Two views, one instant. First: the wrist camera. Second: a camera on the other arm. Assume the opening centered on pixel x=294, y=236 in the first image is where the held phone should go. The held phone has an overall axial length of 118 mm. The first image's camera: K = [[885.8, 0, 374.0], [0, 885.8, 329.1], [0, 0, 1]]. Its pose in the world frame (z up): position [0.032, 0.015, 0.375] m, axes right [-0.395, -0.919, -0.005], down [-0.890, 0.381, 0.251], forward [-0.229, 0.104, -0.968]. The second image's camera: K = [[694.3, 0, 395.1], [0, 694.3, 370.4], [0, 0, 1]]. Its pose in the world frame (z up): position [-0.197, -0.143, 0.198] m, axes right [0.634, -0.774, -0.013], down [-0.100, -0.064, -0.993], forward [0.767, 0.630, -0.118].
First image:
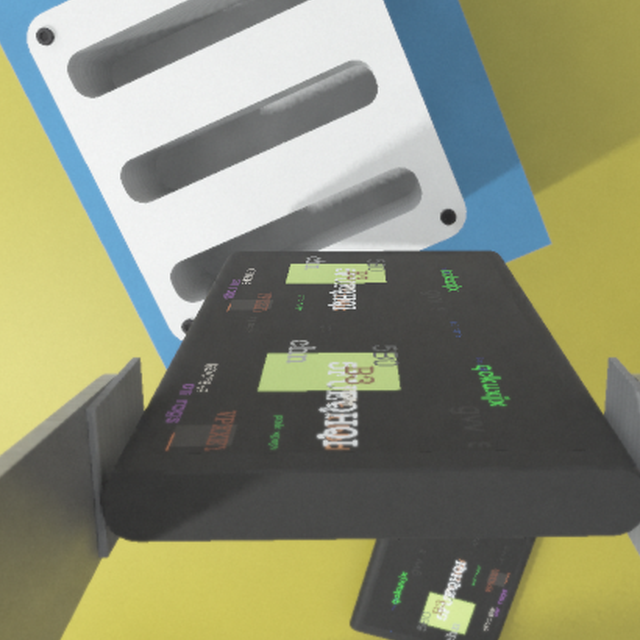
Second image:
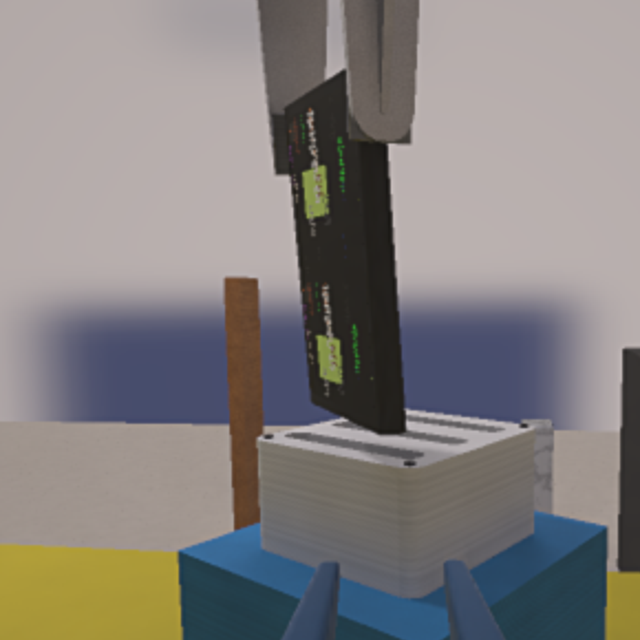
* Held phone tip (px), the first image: [364, 270]
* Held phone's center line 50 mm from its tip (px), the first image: [368, 334]
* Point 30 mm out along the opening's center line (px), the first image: [283, 255]
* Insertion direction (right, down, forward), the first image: [0.00, -0.25, 0.97]
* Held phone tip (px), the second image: [353, 415]
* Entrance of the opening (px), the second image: [350, 444]
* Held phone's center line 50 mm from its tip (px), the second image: [343, 283]
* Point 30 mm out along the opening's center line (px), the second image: [348, 372]
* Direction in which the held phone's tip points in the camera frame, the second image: [0.07, 0.98, 0.18]
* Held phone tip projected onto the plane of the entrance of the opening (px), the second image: [354, 455]
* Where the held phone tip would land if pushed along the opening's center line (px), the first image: [365, 259]
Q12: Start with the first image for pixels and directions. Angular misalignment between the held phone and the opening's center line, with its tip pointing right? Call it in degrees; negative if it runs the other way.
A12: -1.6
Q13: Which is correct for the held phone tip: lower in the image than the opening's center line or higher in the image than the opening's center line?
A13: Lower
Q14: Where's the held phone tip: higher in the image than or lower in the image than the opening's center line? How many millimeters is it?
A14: Lower, 6.5 mm
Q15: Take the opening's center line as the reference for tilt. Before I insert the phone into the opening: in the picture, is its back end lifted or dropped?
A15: Dropped
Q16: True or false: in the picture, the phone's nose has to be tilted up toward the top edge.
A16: False
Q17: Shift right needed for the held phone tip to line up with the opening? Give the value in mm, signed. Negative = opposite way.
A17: -19.4
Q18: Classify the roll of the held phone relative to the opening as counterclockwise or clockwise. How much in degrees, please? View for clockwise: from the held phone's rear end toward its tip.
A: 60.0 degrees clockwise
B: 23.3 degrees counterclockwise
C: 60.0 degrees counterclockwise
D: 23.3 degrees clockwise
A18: D
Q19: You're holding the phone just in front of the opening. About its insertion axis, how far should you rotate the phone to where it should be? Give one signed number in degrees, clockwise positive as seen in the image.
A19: -23.3°
